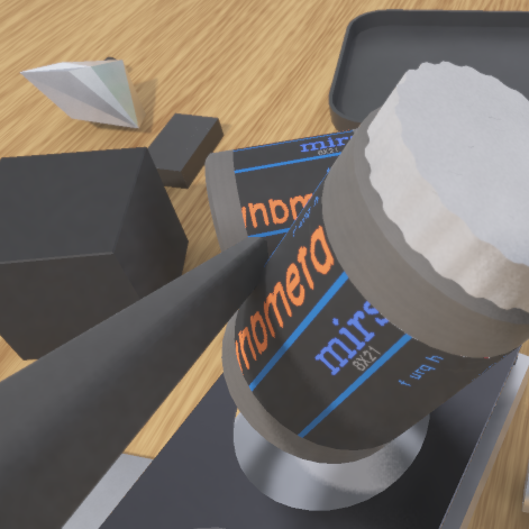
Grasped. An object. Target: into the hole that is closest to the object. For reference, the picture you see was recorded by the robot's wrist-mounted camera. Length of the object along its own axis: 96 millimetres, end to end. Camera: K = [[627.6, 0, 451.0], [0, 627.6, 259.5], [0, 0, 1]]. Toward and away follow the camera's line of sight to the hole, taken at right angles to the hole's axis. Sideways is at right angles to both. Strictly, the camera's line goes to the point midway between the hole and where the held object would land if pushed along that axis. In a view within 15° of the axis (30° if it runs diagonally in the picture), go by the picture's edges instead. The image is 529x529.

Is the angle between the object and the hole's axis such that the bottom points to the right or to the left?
left

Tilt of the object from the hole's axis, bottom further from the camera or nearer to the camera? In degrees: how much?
14° further

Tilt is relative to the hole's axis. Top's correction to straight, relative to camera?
14° away from the camera.

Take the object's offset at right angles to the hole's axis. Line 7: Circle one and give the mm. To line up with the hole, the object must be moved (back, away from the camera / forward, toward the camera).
Forward, toward the camera, 2.9 mm
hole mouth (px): (332, 412)
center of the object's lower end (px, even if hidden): (321, 366)
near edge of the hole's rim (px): (357, 503)
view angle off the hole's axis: 30°
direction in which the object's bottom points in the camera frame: [-0.56, 0.55, 0.62]
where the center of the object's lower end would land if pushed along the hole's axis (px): (331, 404)
